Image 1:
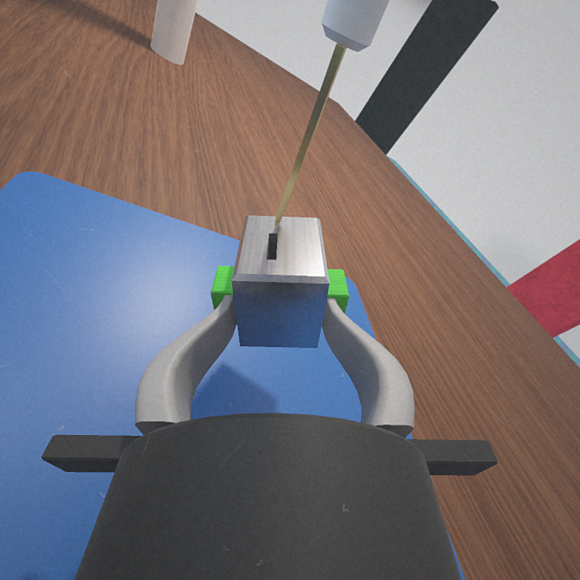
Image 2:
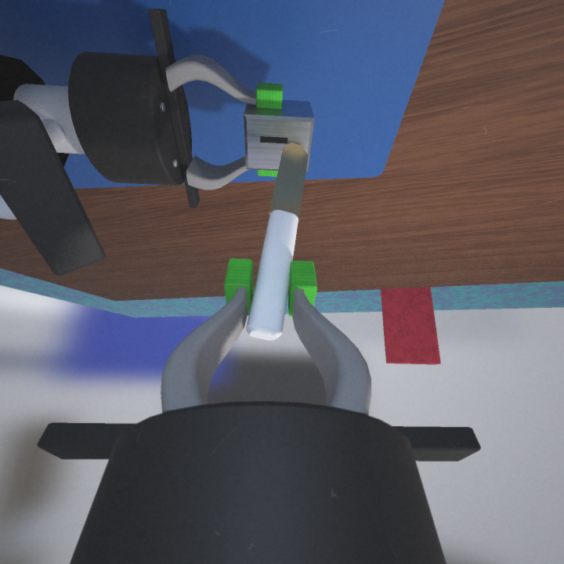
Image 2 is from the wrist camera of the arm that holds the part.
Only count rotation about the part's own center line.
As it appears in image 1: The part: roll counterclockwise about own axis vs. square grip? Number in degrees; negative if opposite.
-11
